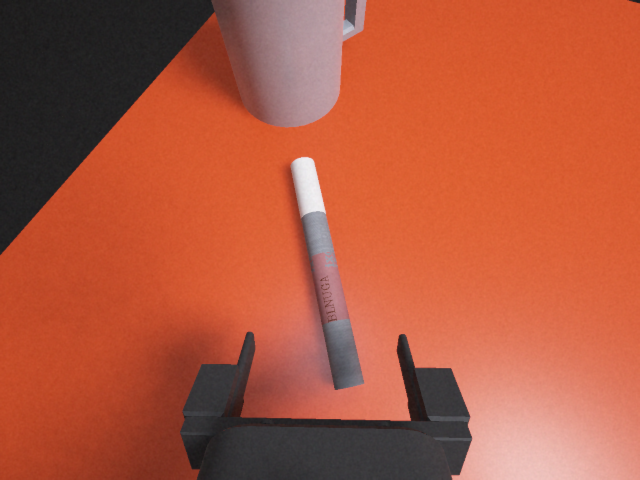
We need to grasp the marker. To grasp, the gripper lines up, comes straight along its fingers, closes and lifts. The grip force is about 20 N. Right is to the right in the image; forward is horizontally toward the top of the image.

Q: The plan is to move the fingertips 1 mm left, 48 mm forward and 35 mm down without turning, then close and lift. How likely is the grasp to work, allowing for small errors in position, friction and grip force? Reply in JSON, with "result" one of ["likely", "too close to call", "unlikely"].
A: {"result": "too close to call"}

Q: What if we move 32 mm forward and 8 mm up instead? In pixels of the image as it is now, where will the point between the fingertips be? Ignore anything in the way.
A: [325, 266]

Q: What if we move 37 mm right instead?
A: [411, 340]

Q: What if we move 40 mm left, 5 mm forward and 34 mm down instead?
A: [250, 337]

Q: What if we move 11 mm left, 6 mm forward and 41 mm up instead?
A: [291, 310]

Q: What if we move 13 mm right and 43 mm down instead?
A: [349, 347]

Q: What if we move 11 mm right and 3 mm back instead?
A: [351, 347]
